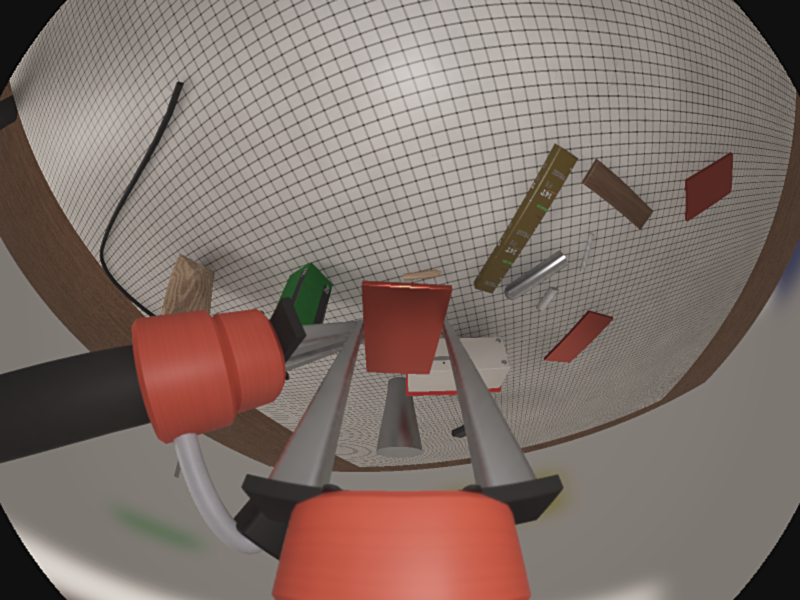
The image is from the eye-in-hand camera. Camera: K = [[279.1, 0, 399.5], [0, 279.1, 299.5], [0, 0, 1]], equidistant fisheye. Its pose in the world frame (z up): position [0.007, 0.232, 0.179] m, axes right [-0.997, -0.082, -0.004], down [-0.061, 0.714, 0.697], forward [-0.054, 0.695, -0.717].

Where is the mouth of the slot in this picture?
[443, 358]
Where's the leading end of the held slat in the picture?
[398, 371]
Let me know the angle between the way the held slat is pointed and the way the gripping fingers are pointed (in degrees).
68.7 degrees
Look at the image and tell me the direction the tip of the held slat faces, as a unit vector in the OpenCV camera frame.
[-0.06, 0.71, 0.70]
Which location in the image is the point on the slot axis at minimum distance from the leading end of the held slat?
[445, 347]
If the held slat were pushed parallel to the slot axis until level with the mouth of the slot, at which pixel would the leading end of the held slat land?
[398, 381]
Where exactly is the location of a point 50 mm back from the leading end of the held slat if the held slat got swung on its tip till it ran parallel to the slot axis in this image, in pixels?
[396, 332]
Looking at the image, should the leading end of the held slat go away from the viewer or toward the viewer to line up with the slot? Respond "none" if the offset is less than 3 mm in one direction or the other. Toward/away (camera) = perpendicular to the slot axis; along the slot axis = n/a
away
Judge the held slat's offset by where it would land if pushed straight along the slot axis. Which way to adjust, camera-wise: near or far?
Far.
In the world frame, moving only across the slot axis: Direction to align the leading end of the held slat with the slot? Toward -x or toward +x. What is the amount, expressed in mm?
-x, 39.6 mm
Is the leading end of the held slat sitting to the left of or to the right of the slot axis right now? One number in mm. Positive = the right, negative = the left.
-36.6
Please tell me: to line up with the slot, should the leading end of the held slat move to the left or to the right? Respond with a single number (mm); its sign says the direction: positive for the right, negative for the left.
36.6
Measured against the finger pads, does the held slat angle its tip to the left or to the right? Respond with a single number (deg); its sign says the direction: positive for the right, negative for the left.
-4.1
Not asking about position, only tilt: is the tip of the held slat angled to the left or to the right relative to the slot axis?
left
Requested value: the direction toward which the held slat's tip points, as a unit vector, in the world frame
[-0.02, 1.00, -0.01]
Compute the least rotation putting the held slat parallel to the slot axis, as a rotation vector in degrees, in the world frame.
[0, 0, 4]
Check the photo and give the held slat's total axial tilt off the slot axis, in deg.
4.1 degrees
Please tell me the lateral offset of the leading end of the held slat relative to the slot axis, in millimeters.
46.0 mm
